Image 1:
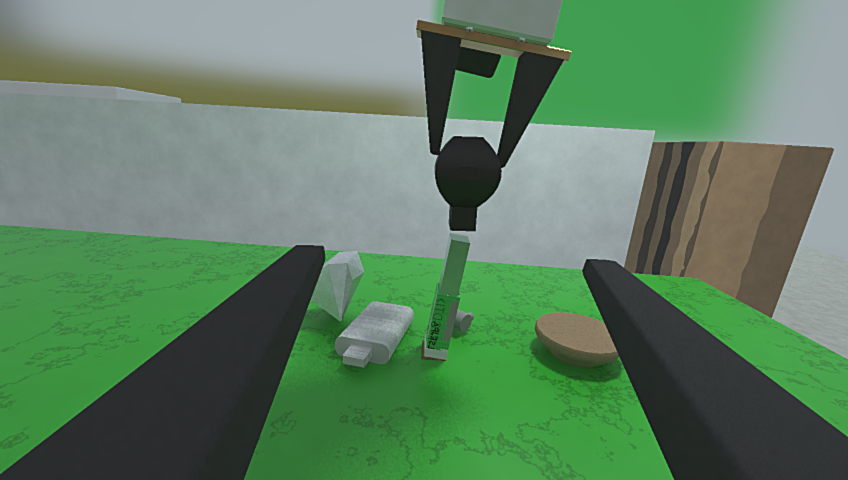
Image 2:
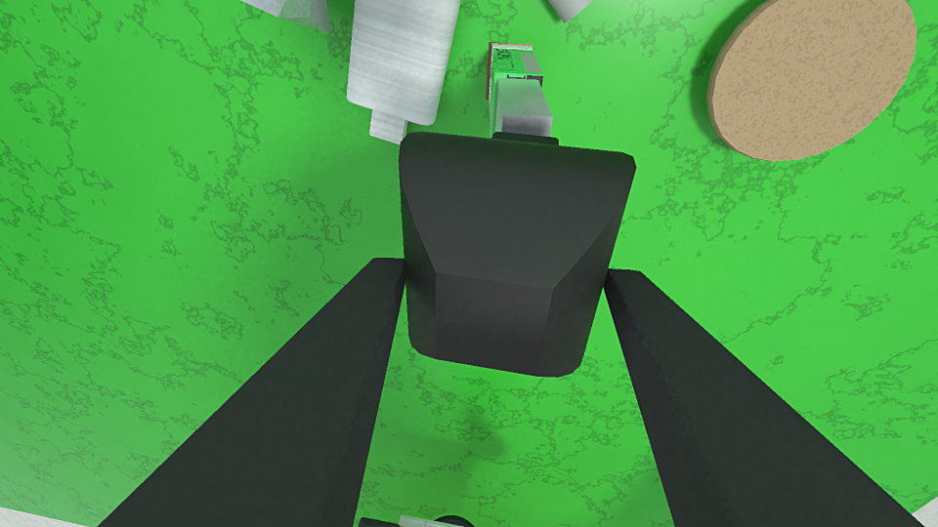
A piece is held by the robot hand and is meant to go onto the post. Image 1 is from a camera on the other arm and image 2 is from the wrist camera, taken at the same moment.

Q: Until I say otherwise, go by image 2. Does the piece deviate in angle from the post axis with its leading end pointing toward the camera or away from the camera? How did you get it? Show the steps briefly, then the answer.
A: Leading end at (521, 176)
50 mm back along its center line: (500, 273)
If it were straight, that would be at (536, 277)
The difference has a component of 8.1 px toward the camera
At about 3.75 px/mm, that's 8.1 / 3.75 = 2.2 mm
Its tail end leans asin(2.2 / 50) = 3° that way, so its leading end points away from the camera
=> Away
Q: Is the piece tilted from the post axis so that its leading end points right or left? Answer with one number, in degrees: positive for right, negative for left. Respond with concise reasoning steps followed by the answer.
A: Leading end at (521, 176)
50 mm back along its center line: (500, 273)
If it were straight, that would be at (536, 277)
The difference has a component of 34.9 px left
At about 4.75 px/mm, that's 34.9 / 4.75 = 7.3 mm
Its tail end leans asin(7.3 / 50) = 8° that way, so its leading end points right
=> +8
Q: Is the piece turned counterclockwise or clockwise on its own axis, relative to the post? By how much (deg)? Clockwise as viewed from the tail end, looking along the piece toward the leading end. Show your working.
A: Across its leading end, its midline runs from (489, 173) to (552, 180)
Matched to the post, that would run from (489, 173) to (552, 180)
So it's rolled about 0°
=> 0°
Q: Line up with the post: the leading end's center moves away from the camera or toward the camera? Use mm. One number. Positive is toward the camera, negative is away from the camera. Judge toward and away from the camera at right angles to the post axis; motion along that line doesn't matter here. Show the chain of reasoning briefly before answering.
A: Image 2: leading end at (521, 176), post at (523, 150)
Image 1: leading end at (461, 227), post at (459, 237)
Let g be the gap along the axis, d the offset away from image 2's camera, and s the offset to the right in image 2
s ≈ -2.1 mm
In image 2 it looks 7.3 mm out along the axis: 0.38 g + 0.93 d + 0.02 s = 7.3
In image 1 it looks 8.1 mm out along the axis: 0.97 g - 0.21 d + 0.09 s = 8.1
Solving: g = 9.4 mm, d = 4.0 mm
=> +4.0
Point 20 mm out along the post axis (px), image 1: (465, 213)
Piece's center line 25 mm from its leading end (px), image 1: (463, 194)
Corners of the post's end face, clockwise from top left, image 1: (449, 232), (467, 236), (470, 243), (451, 239)
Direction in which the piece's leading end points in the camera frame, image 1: [-0.03, 0.96, 0.28]
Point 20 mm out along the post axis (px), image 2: (528, 178)
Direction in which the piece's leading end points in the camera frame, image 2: [0.18, -0.57, 0.80]
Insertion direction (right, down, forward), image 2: [0.03, -0.59, 0.81]
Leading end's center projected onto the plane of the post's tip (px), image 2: (519, 164)
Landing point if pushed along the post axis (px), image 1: (459, 238)
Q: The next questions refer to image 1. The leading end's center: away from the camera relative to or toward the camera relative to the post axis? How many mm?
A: 4.6 mm toward
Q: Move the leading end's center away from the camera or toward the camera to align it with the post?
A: Away
